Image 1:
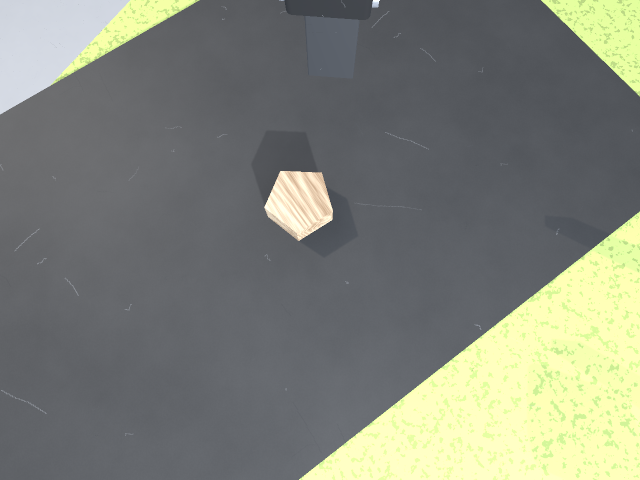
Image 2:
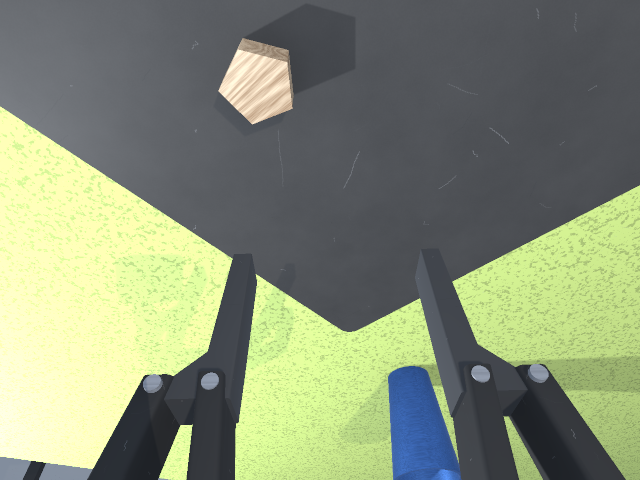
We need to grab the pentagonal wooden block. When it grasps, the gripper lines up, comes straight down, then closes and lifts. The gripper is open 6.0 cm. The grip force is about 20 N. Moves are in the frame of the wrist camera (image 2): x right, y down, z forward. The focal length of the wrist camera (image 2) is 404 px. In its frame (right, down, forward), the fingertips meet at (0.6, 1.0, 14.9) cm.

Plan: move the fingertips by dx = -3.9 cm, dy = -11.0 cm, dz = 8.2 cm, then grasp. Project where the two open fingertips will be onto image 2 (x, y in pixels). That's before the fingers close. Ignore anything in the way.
(209, 65) and (314, 62)

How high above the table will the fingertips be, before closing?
0.6 cm

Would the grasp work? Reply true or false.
true

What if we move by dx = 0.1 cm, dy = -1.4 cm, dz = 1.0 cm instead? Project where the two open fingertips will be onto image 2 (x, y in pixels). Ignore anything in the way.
(262, 231) and (414, 227)

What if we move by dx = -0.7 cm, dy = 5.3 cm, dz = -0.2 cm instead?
(233, 415) and (398, 410)
